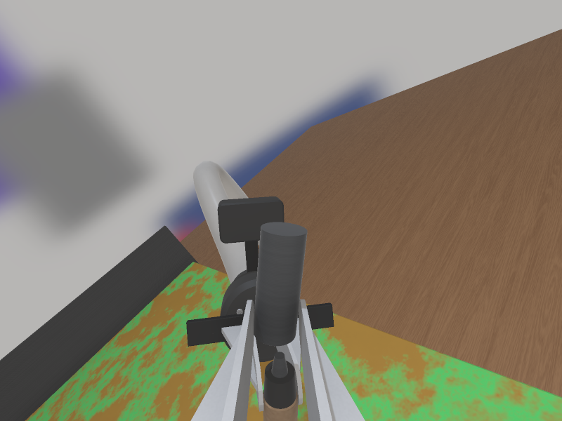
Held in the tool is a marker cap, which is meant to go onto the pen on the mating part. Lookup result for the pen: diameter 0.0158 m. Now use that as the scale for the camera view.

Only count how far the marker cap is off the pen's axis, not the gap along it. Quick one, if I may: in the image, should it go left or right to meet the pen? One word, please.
right
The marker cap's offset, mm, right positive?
-2 mm
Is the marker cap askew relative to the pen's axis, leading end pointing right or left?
left
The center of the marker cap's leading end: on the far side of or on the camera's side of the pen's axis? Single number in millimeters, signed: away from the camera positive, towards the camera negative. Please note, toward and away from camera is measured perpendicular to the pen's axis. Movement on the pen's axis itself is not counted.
0
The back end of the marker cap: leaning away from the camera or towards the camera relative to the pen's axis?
away
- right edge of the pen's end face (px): (284, 355)
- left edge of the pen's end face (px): (274, 355)
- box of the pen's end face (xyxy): [274, 351, 284, 359]
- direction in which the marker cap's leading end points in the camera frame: [-0.08, 0.97, 0.21]
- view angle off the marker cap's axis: 54 degrees
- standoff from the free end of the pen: 13 mm
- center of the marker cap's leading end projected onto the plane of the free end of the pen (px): (274, 355)
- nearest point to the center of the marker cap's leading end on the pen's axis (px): (279, 331)
